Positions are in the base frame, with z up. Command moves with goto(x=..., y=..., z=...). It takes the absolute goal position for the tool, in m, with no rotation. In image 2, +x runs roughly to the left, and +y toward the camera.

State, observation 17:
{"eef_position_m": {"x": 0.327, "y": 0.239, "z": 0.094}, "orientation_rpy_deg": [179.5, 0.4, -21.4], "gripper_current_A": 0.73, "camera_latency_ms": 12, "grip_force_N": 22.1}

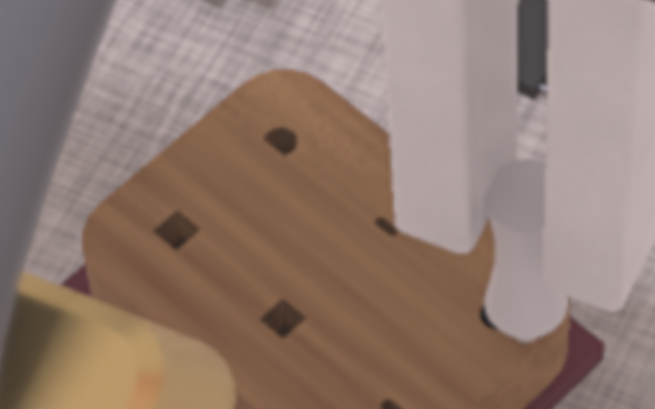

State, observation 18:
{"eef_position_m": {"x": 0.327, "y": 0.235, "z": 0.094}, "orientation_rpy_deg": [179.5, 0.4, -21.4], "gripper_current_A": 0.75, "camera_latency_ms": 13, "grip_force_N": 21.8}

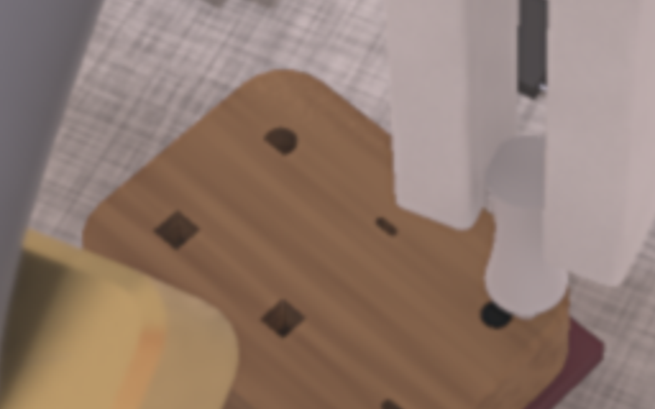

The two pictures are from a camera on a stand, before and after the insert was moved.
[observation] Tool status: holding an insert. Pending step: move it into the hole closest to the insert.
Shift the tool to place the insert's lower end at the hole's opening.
goto(x=0.331, y=0.237, z=0.094)
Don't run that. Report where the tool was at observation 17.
{"x": 0.327, "y": 0.239, "z": 0.094}
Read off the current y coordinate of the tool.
0.235
